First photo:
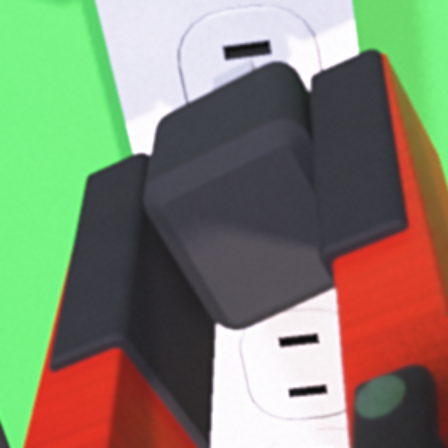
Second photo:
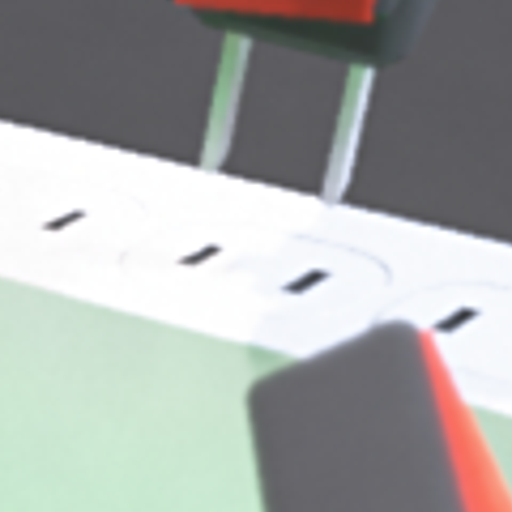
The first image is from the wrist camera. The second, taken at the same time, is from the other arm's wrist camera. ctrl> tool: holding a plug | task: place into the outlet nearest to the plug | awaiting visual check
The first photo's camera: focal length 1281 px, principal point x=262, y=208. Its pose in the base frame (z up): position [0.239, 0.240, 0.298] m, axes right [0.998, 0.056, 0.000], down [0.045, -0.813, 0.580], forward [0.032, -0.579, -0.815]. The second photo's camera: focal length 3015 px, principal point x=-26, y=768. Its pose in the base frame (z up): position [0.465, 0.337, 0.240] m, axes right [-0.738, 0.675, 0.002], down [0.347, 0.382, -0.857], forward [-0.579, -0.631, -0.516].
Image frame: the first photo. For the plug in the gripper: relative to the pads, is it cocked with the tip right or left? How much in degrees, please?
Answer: Left, 6 degrees

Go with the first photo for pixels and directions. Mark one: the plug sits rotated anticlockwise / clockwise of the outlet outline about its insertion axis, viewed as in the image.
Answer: anticlockwise

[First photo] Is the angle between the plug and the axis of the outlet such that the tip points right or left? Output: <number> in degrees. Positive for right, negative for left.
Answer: -1

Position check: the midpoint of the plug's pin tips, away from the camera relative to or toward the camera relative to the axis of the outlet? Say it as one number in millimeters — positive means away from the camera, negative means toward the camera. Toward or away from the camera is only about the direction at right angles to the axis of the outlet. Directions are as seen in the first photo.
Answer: -2

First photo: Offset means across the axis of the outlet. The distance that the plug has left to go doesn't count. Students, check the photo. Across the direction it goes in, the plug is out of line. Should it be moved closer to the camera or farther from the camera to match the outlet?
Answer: Farther

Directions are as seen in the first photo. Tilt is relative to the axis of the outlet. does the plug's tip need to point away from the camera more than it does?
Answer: no

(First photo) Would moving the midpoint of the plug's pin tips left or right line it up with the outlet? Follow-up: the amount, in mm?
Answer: 0 mm
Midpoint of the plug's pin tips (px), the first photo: x=254, y=107
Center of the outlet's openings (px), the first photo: x=253, y=85
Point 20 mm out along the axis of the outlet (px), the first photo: x=252, y=155
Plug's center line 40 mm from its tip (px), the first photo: x=258, y=220
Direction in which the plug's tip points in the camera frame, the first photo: [-0.02, -0.41, 0.91]
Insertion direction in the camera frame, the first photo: [0.00, -0.58, 0.81]
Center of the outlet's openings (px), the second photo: x=253, y=268
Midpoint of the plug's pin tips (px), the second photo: x=273, y=180
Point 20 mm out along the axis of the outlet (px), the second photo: x=263, y=80
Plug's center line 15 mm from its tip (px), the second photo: x=301, y=45
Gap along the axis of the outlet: 10 mm
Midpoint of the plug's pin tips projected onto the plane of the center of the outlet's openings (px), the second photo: x=268, y=274
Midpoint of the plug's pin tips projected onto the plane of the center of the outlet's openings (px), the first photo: x=254, y=73

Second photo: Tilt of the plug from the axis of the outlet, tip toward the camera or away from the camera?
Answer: Away

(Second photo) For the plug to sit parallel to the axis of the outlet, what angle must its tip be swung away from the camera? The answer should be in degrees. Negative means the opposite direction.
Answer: -8
